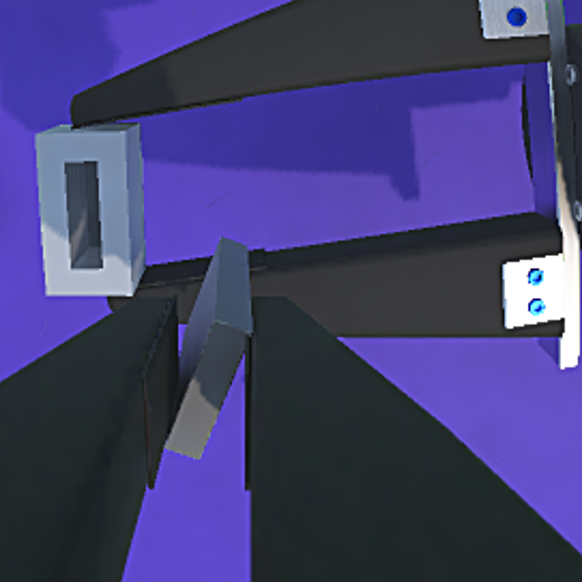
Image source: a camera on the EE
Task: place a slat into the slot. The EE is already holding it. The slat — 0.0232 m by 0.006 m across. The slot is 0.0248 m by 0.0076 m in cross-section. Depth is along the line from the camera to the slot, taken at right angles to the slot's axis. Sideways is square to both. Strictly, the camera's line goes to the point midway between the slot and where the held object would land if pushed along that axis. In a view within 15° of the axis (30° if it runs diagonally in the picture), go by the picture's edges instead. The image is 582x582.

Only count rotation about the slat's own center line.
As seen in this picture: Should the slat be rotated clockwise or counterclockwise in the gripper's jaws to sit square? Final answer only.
counterclockwise

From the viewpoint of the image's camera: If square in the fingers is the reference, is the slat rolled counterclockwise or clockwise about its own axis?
clockwise

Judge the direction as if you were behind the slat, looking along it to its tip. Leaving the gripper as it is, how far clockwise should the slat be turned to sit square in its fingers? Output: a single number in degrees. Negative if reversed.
-21
